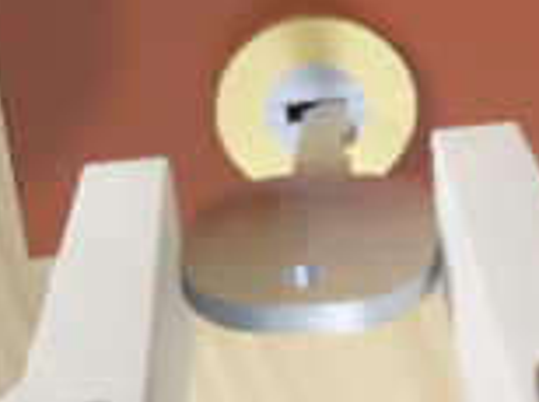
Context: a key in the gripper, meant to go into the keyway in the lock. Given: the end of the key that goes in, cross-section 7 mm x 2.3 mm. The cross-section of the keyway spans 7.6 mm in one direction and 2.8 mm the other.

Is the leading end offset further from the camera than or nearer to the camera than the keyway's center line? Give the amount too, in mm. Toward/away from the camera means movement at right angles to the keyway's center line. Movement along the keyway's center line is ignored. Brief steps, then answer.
Leading end at (335, 108), keyway at (316, 110)
Gap along the axis ≈ 2.1 mm
Pushed straight in, it lands at (333, 101)
Its miss has a component of 6.8 px nearer to the camera
Scale that way ≈ 7.19 px/mm
Offset = 6.8 / 7.19 = 0.9 mm
Answer: 0.9 mm nearer
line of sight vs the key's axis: 27 degrees
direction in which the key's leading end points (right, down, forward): [0.13, -0.40, 0.91]
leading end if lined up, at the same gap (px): (317, 118)
